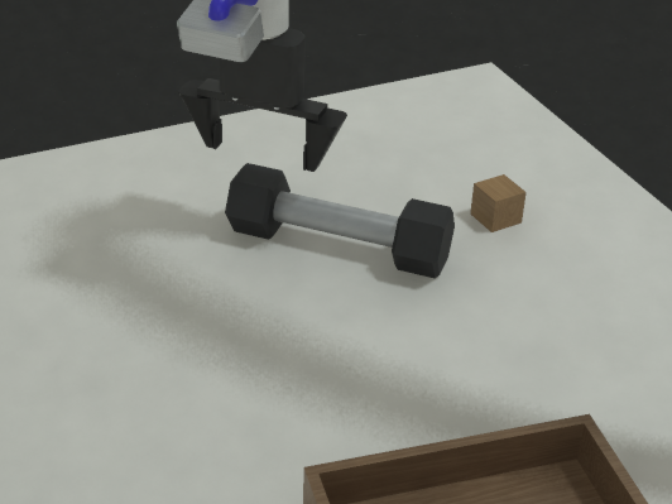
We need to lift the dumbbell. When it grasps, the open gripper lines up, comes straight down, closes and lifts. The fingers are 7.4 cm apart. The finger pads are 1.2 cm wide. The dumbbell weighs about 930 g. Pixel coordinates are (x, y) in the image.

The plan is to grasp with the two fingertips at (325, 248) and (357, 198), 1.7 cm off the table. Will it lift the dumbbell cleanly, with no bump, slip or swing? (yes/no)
yes
